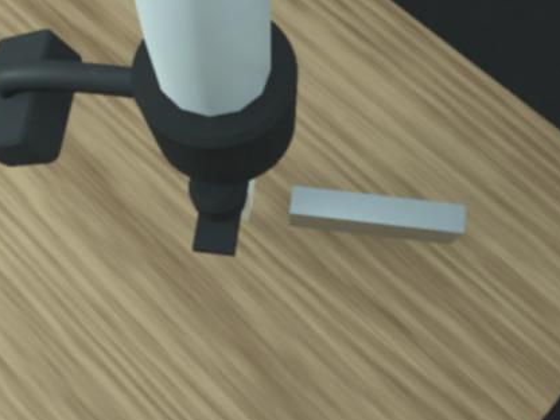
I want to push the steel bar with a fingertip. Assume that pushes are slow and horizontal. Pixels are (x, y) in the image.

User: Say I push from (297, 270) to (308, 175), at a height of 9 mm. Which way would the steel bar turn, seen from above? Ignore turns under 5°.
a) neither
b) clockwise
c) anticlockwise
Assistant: b
